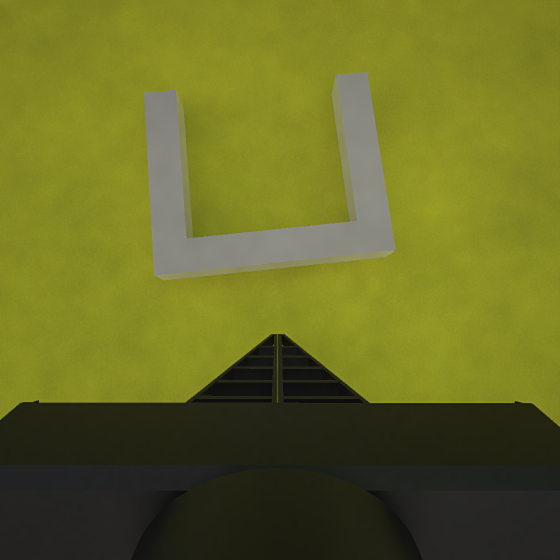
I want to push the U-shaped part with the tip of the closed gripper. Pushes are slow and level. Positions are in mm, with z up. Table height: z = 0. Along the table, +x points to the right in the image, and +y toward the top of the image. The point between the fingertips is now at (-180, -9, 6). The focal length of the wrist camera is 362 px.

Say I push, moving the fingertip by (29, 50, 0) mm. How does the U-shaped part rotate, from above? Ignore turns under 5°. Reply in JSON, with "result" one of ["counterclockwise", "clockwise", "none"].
{"result": "counterclockwise"}
